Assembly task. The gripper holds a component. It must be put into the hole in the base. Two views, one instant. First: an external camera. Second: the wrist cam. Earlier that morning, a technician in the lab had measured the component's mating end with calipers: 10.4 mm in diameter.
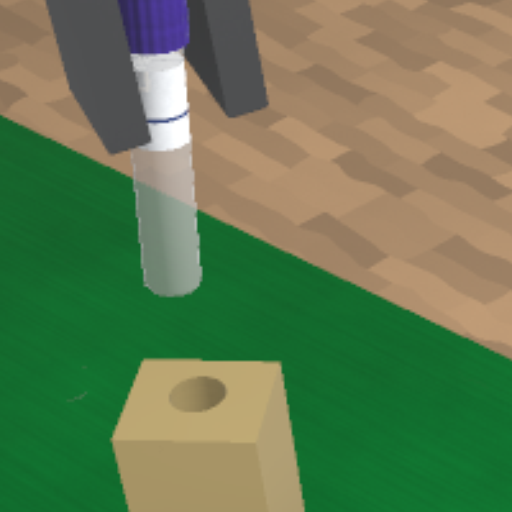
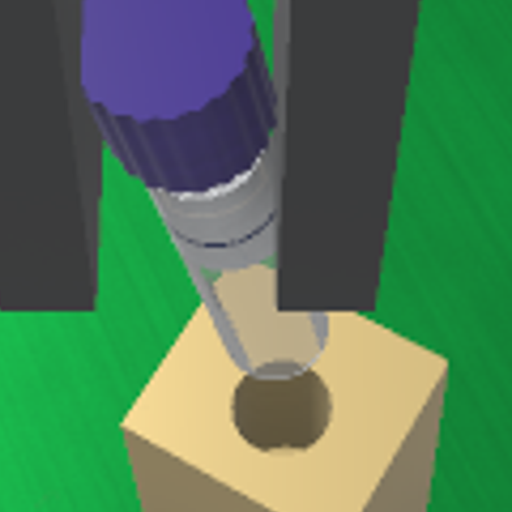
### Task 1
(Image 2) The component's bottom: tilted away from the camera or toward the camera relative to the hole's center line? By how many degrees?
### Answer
away, 4°
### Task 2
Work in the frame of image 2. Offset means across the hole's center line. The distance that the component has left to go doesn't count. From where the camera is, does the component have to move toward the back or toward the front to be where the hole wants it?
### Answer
back
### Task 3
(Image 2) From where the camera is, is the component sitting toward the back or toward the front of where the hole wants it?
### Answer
front
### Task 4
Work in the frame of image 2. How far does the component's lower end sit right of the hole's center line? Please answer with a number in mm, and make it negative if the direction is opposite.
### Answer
-0.1
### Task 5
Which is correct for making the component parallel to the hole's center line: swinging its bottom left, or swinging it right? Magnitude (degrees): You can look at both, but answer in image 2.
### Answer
left, 7°
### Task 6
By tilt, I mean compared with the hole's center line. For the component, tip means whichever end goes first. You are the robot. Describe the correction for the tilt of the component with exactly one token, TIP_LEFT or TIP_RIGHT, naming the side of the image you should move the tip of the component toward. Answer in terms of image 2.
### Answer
TIP_LEFT
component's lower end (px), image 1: [173, 284]
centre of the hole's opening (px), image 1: [197, 394]
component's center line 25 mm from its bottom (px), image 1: [162, 161]
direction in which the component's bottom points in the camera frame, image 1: [-0.06, 0.84, 0.54]
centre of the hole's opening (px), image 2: [281, 407]
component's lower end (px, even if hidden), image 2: [276, 332]
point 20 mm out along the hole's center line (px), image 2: [278, 331]
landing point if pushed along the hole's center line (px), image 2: [281, 426]
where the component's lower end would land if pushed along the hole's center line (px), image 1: [194, 387]
